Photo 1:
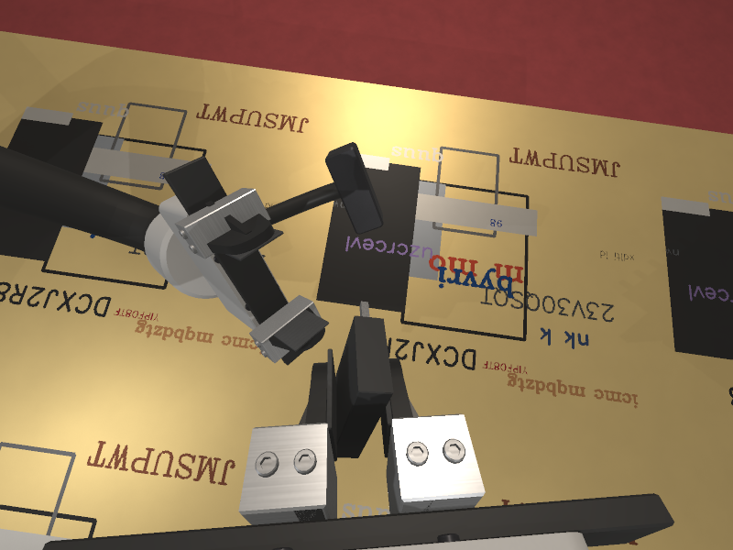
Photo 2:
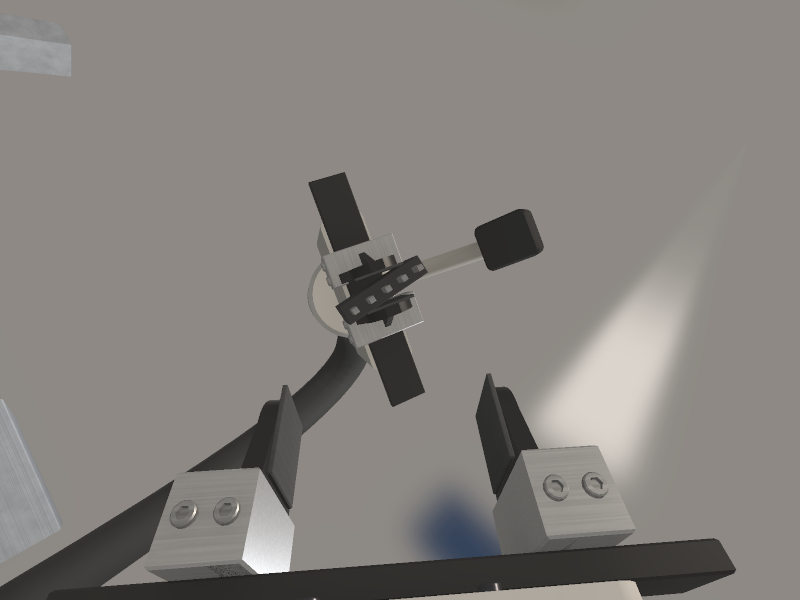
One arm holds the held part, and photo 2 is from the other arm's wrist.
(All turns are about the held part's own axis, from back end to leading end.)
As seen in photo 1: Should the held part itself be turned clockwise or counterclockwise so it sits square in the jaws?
Counterclockwise

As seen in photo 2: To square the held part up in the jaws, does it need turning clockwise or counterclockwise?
Clockwise

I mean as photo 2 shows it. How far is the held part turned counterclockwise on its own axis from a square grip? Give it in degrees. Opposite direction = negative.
13

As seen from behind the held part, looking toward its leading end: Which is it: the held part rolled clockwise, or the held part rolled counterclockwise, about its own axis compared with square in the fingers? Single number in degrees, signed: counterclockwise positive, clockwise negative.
-13
